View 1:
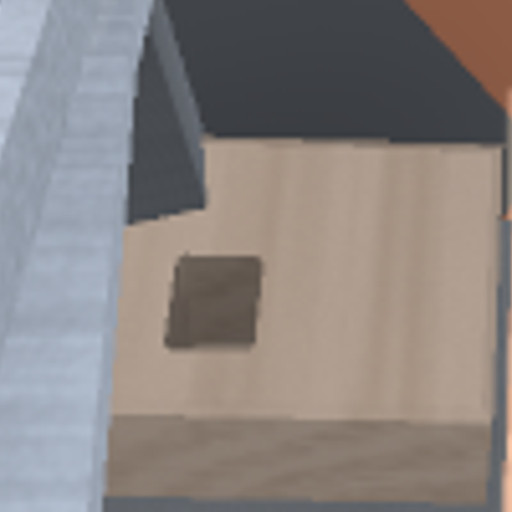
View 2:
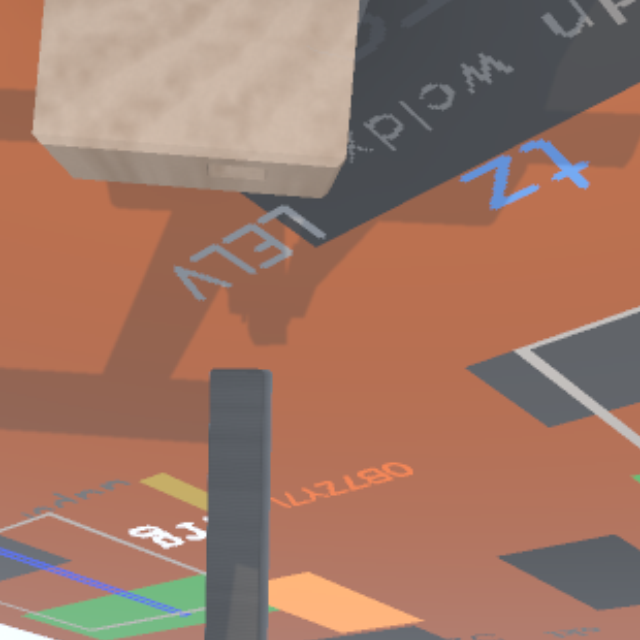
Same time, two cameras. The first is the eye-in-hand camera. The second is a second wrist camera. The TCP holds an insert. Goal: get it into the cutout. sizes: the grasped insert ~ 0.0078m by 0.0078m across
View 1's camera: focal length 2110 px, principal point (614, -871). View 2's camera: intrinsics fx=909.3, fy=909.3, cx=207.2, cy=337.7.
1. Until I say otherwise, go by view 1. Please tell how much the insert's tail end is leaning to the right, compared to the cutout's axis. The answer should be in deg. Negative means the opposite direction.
-4

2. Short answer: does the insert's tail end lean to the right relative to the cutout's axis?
no

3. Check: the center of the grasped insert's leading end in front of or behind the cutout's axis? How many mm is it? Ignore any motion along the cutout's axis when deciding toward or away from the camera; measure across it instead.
behind, 1.4 mm

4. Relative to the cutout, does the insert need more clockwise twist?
Yes.

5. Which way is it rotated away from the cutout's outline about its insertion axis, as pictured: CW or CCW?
CCW
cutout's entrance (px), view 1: (214, 302)
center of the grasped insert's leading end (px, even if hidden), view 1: (162, 175)
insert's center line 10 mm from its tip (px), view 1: (145, 129)
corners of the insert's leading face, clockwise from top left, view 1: (121, 145), (197, 129), (203, 206), (125, 223)
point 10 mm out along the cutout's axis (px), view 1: (208, 262)
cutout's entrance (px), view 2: (236, 172)
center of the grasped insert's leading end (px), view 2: (241, 368)
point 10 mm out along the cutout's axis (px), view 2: (231, 239)
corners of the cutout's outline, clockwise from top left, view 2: (205, 163), (267, 168), (266, 180), (208, 176)
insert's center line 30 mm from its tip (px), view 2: (238, 574)
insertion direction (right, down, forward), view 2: [0.09, -1.00, 0.02]
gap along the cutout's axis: 28.8 mm
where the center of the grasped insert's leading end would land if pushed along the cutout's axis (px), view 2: (258, 174)
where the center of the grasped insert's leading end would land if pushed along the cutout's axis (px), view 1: (182, 297)

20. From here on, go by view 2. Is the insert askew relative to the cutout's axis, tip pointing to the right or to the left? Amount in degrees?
left, 4°

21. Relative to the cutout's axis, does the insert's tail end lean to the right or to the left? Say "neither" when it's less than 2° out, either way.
right
